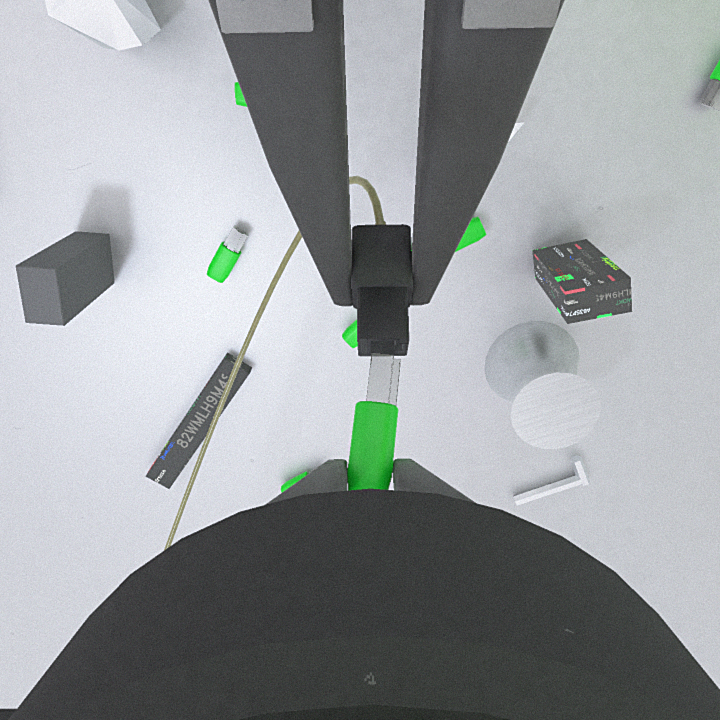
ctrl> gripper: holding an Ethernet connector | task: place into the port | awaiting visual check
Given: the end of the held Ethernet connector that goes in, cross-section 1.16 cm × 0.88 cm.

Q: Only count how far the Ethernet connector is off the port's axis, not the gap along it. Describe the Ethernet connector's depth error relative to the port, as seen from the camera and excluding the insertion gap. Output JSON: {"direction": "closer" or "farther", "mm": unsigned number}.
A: {"direction": "farther", "mm": 5.3}
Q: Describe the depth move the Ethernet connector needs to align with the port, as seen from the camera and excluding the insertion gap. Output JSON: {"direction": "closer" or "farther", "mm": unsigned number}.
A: {"direction": "closer", "mm": 5.3}
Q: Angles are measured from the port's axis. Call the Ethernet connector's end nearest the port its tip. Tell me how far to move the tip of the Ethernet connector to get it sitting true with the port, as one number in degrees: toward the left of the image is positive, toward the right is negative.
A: 7°
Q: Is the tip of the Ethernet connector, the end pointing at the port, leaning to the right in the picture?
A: Yes
